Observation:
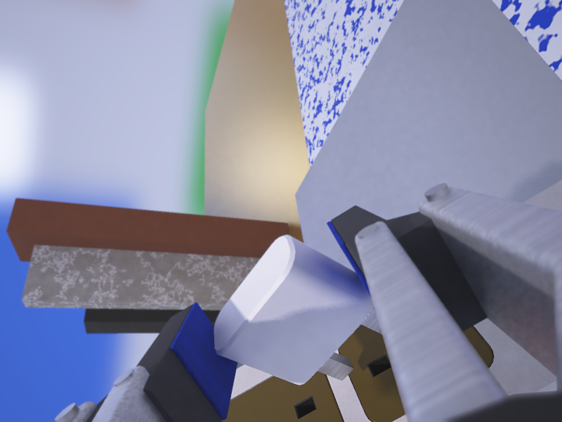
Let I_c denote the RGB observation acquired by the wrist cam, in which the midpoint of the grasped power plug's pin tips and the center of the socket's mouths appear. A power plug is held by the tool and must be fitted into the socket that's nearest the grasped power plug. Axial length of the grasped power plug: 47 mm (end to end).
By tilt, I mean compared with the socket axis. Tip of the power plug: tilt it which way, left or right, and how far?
23° to the left
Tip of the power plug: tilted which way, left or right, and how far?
23° to the right
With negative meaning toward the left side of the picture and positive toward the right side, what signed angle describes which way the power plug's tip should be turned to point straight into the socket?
-23°
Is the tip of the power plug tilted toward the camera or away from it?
toward
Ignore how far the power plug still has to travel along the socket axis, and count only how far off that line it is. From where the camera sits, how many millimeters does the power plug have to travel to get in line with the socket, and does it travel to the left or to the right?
10.6 mm, to the right
